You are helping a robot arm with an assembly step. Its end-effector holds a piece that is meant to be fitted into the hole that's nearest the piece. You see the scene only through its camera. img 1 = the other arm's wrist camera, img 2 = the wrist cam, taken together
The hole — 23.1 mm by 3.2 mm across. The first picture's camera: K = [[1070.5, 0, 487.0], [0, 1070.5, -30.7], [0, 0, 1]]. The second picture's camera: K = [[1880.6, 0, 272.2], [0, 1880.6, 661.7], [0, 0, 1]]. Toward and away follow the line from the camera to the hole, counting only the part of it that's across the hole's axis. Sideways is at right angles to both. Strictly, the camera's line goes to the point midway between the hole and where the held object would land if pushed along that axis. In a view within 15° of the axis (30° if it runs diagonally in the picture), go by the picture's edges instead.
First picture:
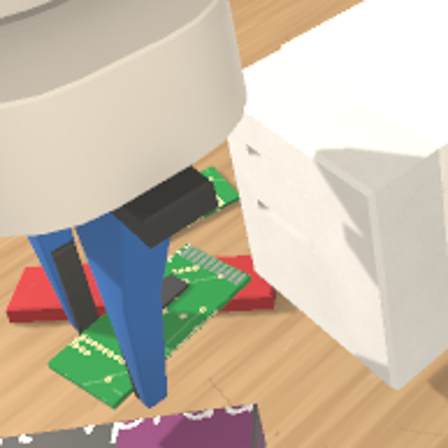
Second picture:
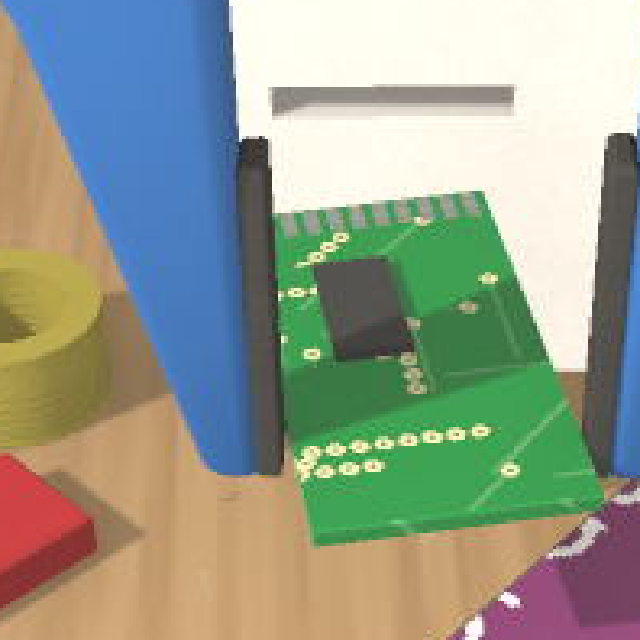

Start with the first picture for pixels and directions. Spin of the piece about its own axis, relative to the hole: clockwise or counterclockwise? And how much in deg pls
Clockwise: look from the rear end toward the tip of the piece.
1° counterclockwise

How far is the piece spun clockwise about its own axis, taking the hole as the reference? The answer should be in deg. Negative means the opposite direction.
-1

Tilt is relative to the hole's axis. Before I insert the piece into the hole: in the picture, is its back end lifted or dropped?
Dropped

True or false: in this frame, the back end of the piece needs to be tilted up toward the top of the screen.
True

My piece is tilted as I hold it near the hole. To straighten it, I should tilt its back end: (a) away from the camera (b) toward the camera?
a

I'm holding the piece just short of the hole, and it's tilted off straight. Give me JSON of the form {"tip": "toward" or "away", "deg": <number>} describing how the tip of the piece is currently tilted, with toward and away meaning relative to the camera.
{"tip": "away", "deg": 8}

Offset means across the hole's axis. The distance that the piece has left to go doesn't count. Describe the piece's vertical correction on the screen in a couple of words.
Move it down

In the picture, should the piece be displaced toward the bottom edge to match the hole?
Yes

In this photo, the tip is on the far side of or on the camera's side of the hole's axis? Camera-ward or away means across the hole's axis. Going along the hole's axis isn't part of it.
far side

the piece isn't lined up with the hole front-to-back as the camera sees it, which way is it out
back, away from the camera
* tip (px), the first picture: (219, 261)
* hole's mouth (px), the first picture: (284, 224)
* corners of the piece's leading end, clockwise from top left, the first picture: (187, 242), (250, 275), (251, 280), (188, 247)
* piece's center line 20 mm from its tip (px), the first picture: (157, 316)
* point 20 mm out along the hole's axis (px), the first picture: (218, 268)
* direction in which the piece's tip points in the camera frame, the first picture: [0.53, -0.44, 0.72]
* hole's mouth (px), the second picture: (391, 101)
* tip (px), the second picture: (361, 210)
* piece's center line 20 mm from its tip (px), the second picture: (403, 342)
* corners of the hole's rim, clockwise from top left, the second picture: (269, 86), (515, 85), (513, 116), (271, 117)
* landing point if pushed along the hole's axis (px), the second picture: (368, 103)
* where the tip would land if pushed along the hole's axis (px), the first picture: (279, 220)

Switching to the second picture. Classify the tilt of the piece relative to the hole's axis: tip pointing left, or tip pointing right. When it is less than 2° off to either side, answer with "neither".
left

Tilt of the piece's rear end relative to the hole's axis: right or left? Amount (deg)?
12° right
